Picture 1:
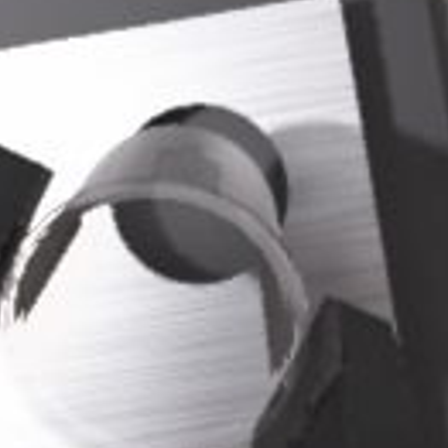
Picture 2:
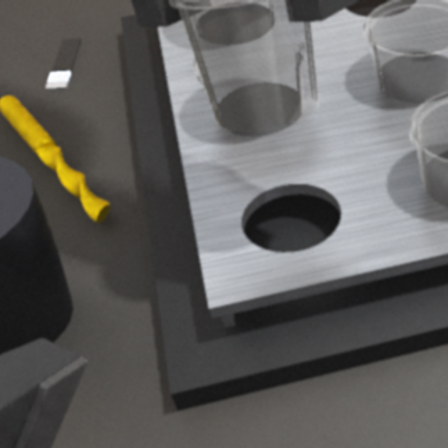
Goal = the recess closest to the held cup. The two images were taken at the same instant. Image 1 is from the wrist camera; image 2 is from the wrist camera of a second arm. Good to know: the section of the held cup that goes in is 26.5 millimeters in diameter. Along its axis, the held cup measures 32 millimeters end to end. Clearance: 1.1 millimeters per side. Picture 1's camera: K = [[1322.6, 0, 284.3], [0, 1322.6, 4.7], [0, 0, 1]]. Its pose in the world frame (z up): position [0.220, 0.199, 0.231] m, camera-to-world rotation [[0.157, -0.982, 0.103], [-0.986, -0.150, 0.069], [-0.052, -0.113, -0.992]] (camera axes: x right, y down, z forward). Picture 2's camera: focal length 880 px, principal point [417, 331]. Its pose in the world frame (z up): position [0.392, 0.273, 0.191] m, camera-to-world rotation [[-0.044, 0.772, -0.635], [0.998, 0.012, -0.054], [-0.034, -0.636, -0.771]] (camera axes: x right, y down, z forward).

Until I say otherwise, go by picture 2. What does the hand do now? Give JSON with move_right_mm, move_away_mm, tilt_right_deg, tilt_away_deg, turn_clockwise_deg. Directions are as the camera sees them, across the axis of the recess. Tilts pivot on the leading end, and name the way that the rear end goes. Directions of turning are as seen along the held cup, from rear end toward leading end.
{"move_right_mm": 0.7, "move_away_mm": -2.7, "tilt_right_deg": 1, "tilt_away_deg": -19, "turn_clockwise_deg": 0}
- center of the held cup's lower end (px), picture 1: [175, 220]
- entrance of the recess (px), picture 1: [198, 193]
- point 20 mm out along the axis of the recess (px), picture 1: [182, 197]
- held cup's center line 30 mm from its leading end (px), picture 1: [153, 323]
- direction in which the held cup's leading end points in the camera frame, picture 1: [0.00, -0.22, 0.98]
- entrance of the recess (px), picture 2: [291, 216]
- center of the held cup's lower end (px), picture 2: [268, 112]
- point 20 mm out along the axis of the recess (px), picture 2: [280, 161]
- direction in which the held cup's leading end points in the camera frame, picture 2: [0.12, 0.84, 0.52]
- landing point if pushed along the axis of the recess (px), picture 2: [287, 211]
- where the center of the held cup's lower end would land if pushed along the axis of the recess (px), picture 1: [204, 210]
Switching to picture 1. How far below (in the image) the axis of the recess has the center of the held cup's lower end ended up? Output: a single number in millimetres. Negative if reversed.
2.6
